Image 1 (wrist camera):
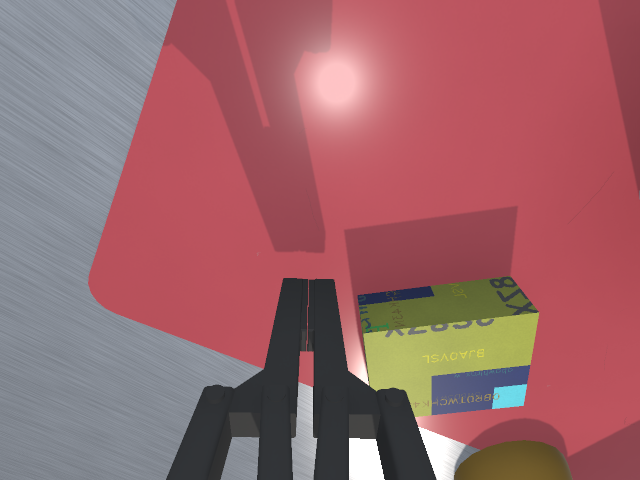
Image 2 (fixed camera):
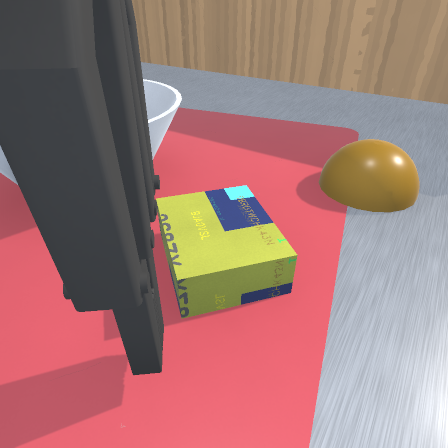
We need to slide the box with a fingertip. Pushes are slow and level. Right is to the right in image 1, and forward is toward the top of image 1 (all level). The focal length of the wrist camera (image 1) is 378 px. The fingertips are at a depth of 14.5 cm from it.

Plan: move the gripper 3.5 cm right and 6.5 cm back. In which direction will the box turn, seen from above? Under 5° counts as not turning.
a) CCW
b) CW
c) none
a
